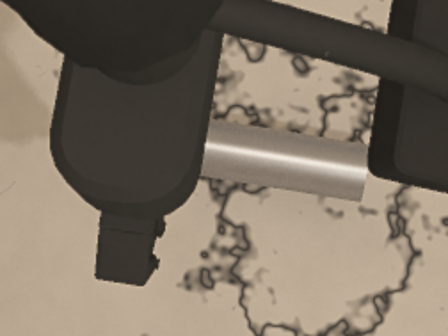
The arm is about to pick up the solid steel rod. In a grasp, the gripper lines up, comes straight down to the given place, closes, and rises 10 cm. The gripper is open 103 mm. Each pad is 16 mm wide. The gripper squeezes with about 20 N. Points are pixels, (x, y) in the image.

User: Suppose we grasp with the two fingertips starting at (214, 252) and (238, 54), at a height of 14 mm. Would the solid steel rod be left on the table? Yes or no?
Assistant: No
